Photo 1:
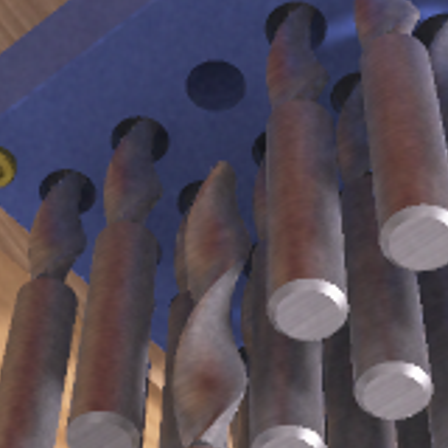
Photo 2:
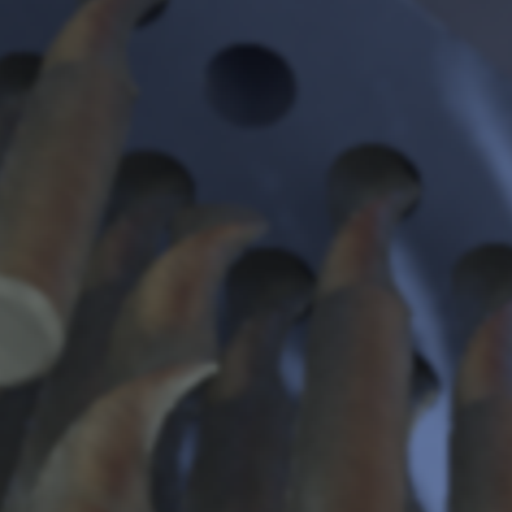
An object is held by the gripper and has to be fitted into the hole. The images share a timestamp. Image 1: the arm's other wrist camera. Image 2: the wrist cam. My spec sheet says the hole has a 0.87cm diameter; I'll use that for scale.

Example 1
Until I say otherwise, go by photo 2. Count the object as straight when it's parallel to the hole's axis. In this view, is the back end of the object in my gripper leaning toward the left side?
Yes

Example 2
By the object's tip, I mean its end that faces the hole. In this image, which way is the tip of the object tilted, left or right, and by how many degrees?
Right, 6 degrees

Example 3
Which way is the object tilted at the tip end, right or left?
Right

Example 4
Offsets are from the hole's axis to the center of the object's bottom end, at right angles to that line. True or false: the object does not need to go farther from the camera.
True
